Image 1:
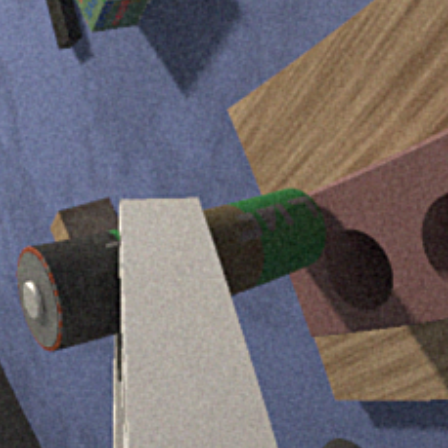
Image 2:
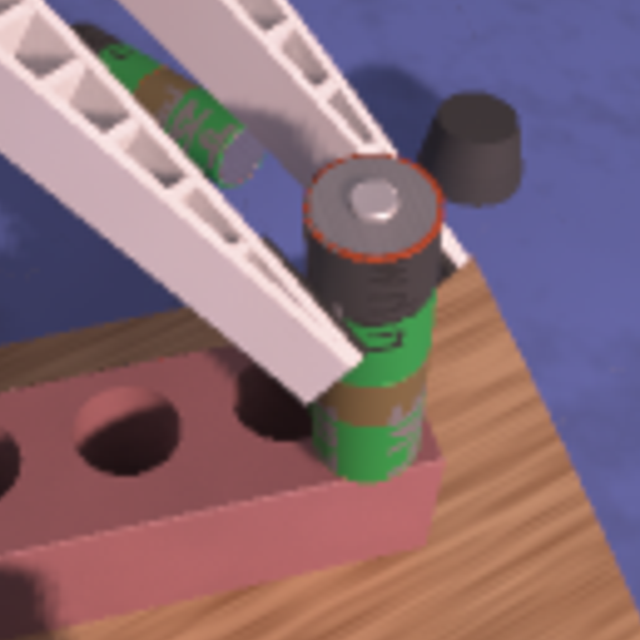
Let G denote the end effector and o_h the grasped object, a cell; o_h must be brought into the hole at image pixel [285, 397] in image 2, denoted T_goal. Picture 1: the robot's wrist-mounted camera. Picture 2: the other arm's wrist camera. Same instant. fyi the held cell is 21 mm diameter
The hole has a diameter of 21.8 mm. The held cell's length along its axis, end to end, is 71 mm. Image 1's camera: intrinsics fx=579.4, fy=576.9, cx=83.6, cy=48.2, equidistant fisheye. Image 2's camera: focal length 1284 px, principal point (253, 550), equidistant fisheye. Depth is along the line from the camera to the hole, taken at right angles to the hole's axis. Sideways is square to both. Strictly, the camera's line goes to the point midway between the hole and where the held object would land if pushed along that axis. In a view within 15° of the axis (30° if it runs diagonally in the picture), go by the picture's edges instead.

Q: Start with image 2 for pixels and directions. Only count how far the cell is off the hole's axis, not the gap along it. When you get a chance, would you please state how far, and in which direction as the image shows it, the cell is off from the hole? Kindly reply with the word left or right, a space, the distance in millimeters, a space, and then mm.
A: right 17 mm
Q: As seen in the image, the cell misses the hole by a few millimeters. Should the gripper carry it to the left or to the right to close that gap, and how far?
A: To the left, 17 mm
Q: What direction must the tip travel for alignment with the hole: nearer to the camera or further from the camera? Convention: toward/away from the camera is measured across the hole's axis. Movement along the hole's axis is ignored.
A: Further
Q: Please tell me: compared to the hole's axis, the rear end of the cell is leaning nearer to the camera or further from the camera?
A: Nearer
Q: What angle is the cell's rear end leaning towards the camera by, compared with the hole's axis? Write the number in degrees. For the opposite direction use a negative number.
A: 6
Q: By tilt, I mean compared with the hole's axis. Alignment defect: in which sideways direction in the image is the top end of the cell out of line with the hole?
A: Left
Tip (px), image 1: (295, 228)
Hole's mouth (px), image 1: (357, 270)
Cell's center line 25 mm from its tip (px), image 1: (221, 252)
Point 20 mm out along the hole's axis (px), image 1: (300, 304)
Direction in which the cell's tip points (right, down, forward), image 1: [0.88, -0.03, 0.47]
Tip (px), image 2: (366, 435)
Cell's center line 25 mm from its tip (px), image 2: (368, 366)
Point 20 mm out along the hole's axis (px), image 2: (288, 333)
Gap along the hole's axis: 4 mm
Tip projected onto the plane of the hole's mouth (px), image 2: (364, 447)
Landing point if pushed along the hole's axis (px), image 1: (305, 223)
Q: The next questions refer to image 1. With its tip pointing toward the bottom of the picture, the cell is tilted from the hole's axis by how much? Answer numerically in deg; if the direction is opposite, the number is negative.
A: 4
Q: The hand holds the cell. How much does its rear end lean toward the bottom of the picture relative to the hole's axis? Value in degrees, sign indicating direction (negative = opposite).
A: -4
